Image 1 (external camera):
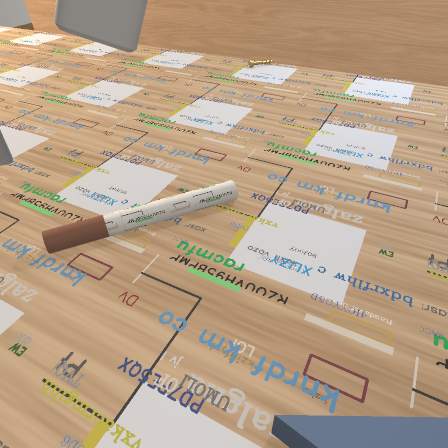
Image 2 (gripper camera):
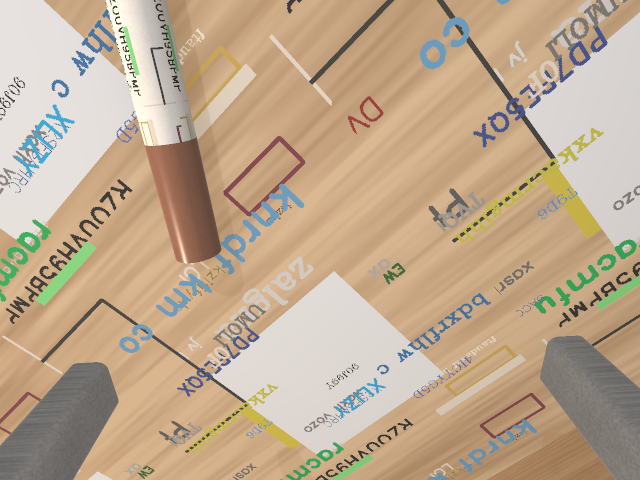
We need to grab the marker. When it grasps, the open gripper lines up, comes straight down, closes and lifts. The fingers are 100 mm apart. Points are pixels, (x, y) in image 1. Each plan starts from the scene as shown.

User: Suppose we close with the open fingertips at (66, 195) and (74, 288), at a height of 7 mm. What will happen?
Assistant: It's held firmly, and lifts cleanly.

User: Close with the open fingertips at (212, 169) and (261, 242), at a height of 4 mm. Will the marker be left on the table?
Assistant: No

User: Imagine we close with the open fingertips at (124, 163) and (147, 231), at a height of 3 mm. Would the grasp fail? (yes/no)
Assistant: no

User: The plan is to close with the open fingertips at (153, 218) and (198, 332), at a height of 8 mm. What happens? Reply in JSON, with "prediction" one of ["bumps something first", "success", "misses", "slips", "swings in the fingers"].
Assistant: {"prediction": "bumps something first"}

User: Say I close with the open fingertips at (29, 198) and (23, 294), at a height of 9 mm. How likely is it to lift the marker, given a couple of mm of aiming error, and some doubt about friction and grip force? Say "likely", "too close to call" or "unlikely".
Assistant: unlikely

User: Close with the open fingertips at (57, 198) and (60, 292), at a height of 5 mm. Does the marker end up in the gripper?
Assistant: Yes.

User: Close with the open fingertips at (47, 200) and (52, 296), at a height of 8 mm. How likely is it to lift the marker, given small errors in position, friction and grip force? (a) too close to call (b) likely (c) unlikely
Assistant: b

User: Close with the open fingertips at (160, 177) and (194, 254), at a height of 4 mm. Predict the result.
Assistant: It's held firmly, and lifts cleanly.
